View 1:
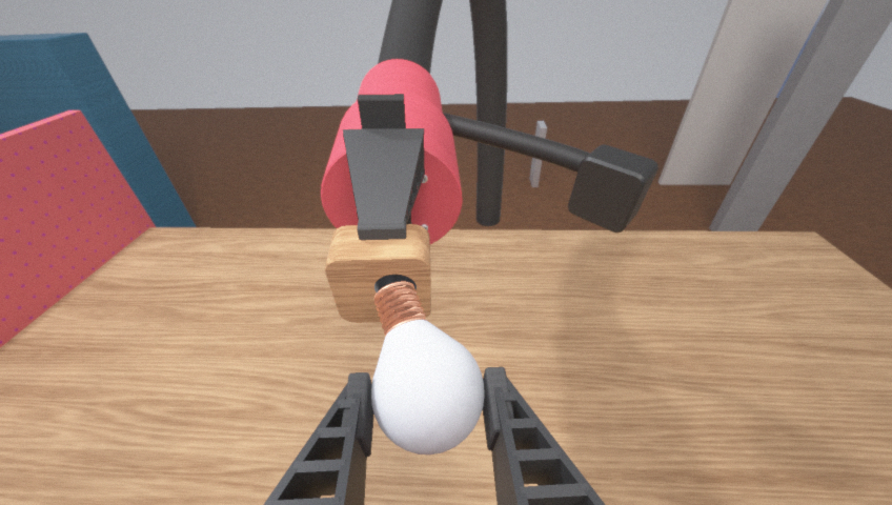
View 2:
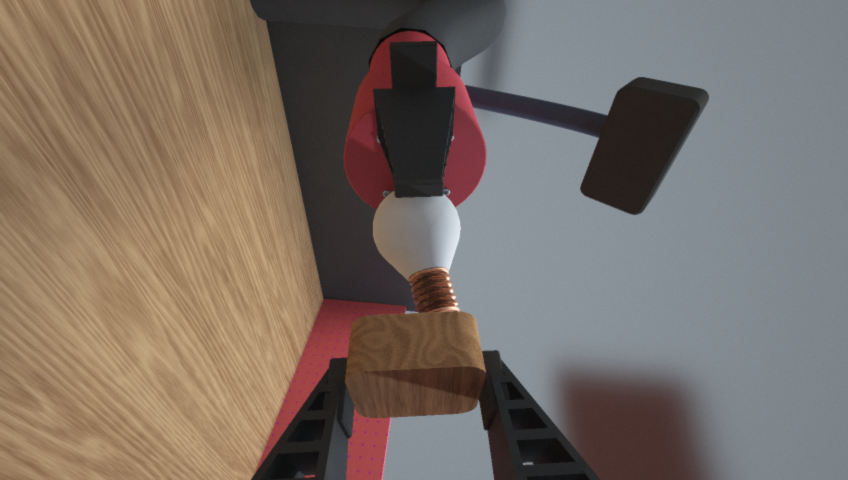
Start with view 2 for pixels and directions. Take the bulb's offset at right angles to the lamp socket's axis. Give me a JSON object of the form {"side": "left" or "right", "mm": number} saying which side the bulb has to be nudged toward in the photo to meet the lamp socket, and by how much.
{"side": "left", "mm": 6}

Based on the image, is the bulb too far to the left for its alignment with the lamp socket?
No

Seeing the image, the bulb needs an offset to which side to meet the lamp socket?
The left

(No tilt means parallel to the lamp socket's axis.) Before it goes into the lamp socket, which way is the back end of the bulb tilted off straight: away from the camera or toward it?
The back end is tilted 19° toward the camera.

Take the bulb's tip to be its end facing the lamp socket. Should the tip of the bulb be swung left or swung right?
It should be swung left.
